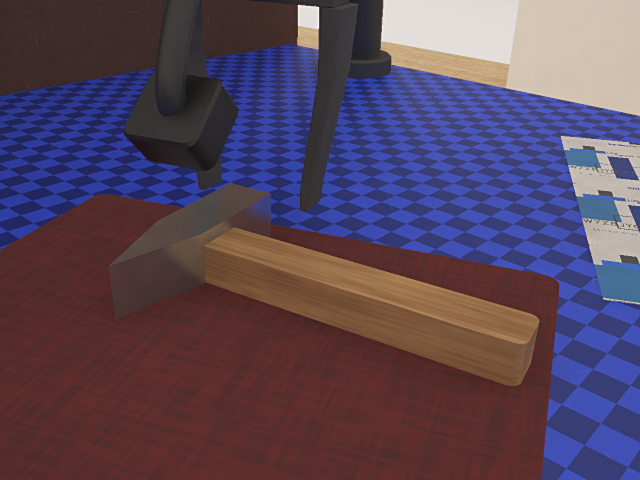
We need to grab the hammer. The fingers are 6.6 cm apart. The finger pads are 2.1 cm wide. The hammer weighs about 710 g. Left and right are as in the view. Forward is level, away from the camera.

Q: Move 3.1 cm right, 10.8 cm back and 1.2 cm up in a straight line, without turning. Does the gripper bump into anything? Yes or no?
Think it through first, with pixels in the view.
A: Path of the gripper's tip: (258, 194) to (305, 260)
Height above the table: 2.2 cm to 3.3 cm
After 2.7 cm, a finger hits the hammer at (211, 201).
Answer: Yes
